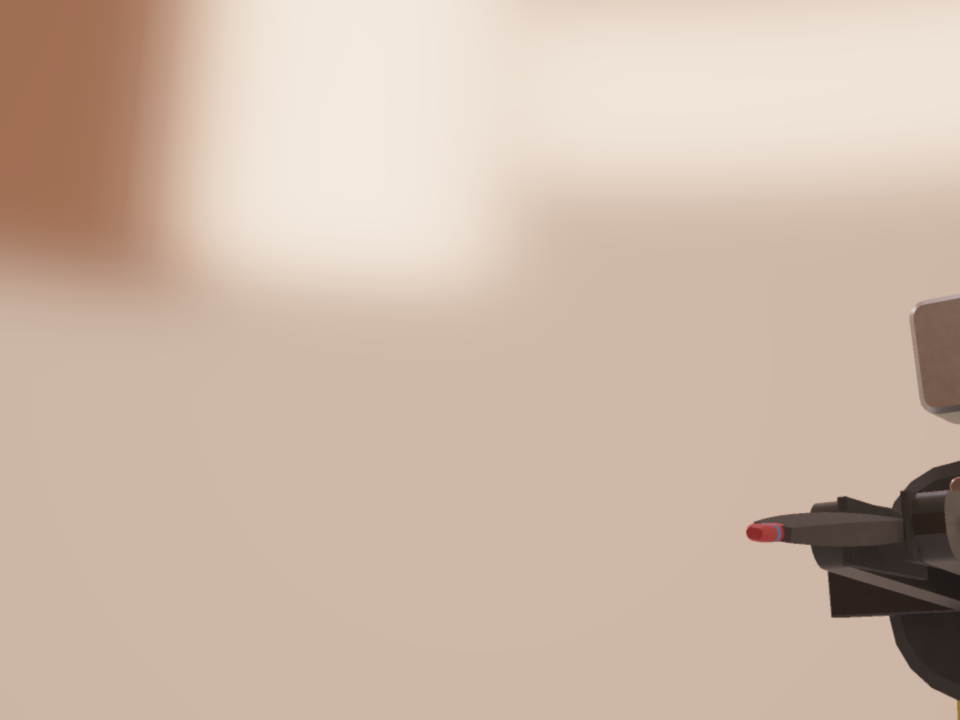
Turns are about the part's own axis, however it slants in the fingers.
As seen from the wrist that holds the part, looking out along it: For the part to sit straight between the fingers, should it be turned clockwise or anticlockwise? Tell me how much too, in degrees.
Clockwise, 13 degrees
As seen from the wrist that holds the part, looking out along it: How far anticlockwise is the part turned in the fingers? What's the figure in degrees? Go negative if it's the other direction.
+13
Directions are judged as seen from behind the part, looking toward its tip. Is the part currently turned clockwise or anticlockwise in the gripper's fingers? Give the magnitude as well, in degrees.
Anticlockwise, 13 degrees
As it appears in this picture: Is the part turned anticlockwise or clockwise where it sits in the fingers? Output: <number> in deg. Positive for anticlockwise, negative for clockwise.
-13
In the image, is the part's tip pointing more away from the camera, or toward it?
Toward
